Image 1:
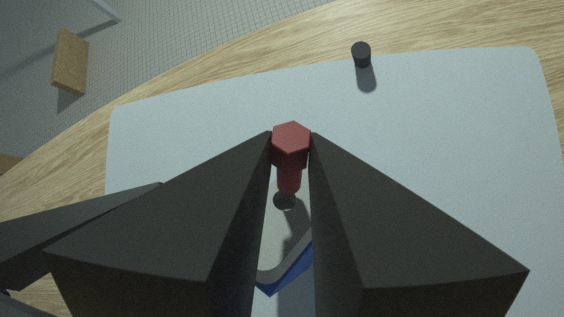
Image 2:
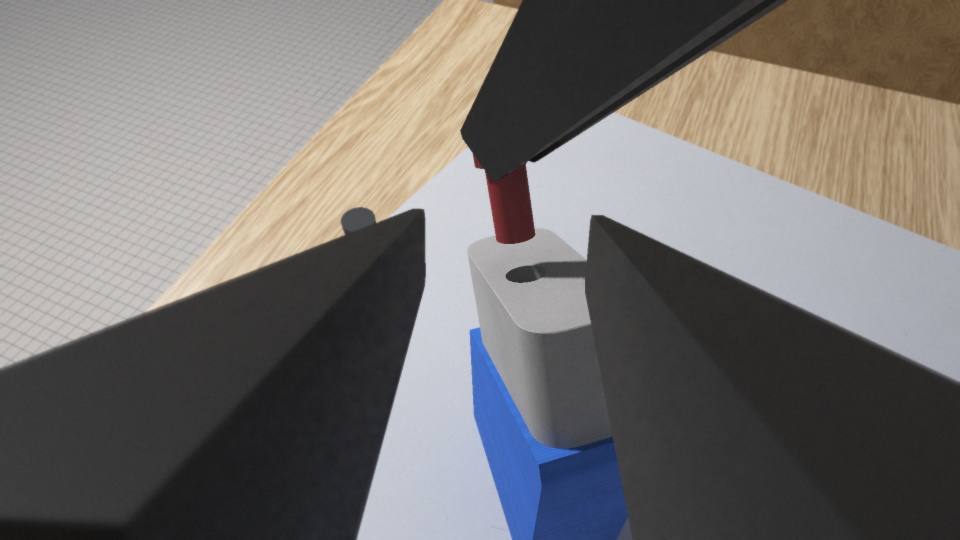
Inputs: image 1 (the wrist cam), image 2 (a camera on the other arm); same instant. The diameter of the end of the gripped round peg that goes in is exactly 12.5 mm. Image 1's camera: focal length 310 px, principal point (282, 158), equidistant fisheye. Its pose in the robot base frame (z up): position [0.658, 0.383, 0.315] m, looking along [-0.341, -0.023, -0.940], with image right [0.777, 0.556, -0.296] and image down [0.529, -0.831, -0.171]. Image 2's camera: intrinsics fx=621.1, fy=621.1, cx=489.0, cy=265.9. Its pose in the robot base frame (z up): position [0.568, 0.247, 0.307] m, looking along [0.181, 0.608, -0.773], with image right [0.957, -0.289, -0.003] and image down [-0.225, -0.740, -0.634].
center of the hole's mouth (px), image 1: (284, 199)
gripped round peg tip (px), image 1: (288, 184)
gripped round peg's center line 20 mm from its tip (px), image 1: (289, 162)
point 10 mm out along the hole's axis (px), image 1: (285, 191)
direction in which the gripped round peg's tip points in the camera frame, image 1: [0.00, 0.56, 0.83]
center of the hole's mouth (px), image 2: (525, 273)
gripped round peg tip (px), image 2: (515, 236)
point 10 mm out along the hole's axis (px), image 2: (522, 244)
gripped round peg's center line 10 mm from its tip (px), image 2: (511, 206)
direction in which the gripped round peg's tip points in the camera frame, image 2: [0.16, 0.91, 0.38]
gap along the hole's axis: 11.5 mm
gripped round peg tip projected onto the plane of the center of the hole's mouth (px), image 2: (520, 269)
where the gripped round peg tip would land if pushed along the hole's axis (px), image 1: (288, 194)

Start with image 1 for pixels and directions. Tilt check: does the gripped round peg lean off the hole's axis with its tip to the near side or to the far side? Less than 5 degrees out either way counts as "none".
none

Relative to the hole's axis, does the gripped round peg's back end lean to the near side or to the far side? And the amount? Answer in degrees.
1 degree to the far side

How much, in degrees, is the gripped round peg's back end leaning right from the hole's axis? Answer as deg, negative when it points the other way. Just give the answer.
0

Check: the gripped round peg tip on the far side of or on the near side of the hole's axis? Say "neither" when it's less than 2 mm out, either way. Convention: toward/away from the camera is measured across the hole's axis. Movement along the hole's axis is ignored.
far side

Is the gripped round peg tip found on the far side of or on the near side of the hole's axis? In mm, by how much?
3.6 mm to the far side

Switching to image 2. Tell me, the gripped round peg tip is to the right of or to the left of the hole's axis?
left
